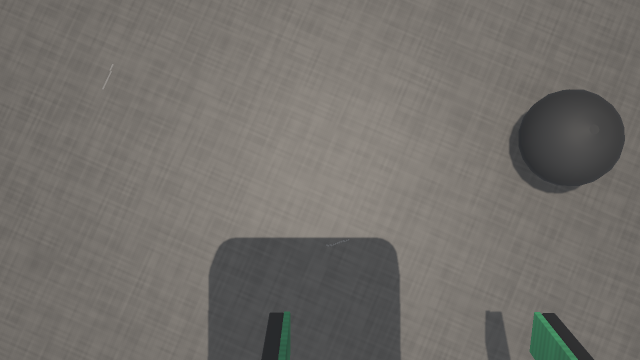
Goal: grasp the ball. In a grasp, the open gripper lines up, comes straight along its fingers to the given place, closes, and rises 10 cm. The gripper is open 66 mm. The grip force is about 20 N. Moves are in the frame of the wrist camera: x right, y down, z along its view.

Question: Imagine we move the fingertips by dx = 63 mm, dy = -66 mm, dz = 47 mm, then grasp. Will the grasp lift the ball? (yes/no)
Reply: yes
